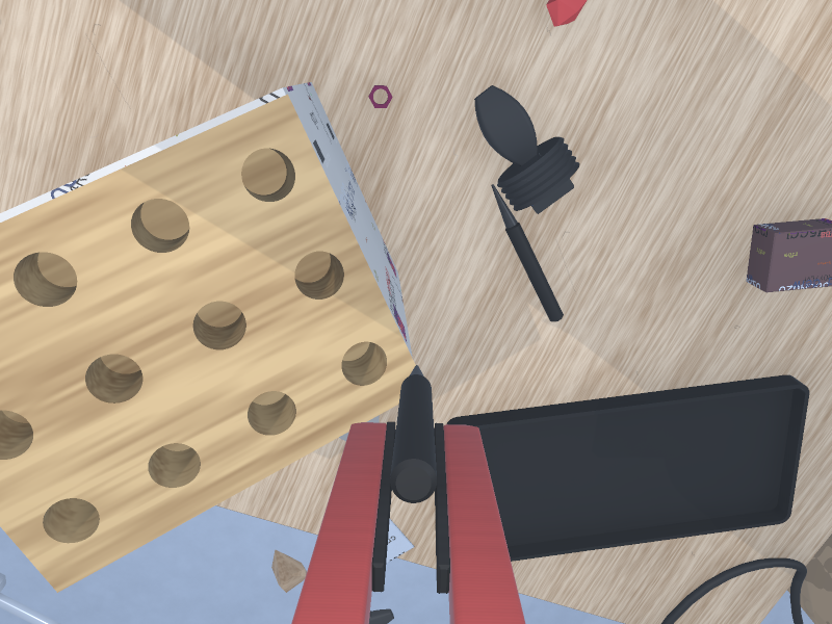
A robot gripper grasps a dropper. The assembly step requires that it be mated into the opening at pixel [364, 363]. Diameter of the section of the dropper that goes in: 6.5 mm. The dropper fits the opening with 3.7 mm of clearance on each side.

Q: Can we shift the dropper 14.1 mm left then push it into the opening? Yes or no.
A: No. Swing the dropper's rear end 18° right and 7° down in the image, pivoting on its leading end. Then make that move, and guide it straight in.

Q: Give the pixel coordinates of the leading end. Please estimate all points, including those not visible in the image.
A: (416, 367)

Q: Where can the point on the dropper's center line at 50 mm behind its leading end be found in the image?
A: (415, 422)

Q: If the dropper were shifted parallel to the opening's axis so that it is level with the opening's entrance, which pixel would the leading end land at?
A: (409, 359)

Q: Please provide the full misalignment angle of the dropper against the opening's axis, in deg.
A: 19°
